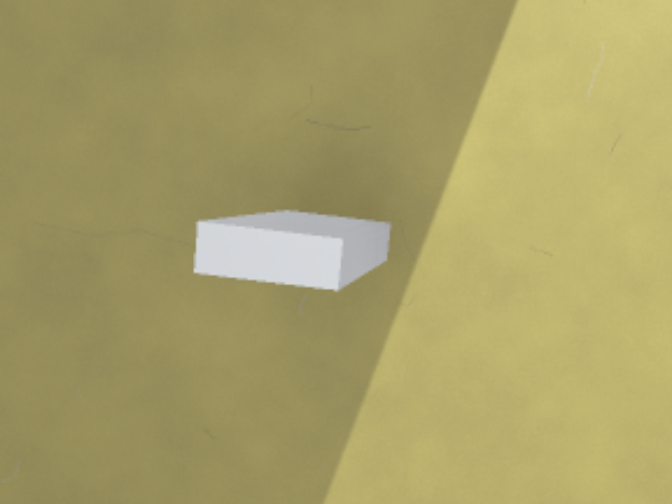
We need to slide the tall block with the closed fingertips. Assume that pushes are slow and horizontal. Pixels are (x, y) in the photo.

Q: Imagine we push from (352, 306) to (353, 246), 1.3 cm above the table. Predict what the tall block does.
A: It slides, and turns counterclockwise by about 30° (seen from above).
